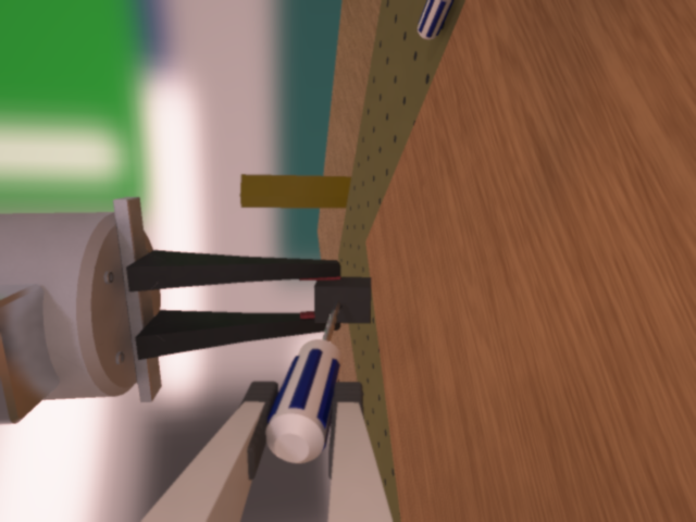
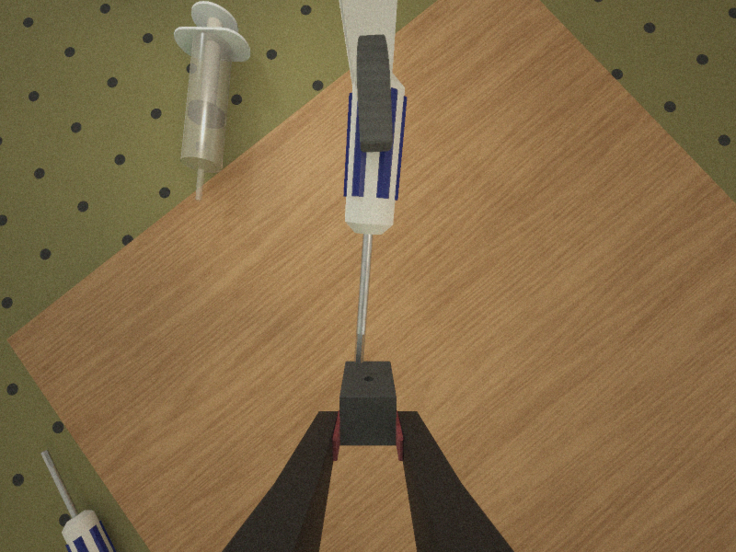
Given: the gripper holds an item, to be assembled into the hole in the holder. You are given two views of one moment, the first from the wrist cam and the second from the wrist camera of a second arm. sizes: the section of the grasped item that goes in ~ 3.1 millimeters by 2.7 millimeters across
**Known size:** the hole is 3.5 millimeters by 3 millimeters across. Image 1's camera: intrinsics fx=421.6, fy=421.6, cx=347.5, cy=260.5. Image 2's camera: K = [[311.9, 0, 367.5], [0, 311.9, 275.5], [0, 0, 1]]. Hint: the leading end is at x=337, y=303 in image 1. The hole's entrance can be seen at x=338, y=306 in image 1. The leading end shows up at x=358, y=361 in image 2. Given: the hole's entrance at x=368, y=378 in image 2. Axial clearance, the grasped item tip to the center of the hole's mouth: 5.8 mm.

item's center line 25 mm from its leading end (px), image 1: x=328, y=331
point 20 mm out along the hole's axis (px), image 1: x=334, y=323
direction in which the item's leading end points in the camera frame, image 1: [0.11, -0.31, 0.95]
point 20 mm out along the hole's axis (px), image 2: x=368, y=319
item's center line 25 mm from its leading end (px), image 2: x=364, y=286
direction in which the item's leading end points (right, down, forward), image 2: [-0.07, 0.98, 0.21]
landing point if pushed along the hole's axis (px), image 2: x=358, y=378
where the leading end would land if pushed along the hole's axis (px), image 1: x=338, y=298

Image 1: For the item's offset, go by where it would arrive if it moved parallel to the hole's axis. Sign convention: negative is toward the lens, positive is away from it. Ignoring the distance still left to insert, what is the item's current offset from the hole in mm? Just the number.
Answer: -3.2

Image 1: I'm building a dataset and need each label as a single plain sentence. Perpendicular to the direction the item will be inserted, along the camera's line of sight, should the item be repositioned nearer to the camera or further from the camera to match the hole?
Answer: It should be repositioned further from the camera.

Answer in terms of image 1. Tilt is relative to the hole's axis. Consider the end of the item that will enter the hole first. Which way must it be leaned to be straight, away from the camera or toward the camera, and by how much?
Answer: Away from the camera, 5°

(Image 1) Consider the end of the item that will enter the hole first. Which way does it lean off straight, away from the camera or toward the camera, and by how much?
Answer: Toward the camera, 5°

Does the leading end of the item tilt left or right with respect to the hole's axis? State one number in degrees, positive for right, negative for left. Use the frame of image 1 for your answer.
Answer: +2

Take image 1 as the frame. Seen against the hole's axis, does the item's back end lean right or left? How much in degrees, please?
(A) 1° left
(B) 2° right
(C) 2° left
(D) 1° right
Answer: C

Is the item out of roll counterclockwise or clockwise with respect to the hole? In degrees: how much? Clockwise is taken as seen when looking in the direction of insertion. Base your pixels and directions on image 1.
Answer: Hard to tell from this view: probably between 15° counterclockwise and 51° counterclockwise. A closer look or another angle would help.
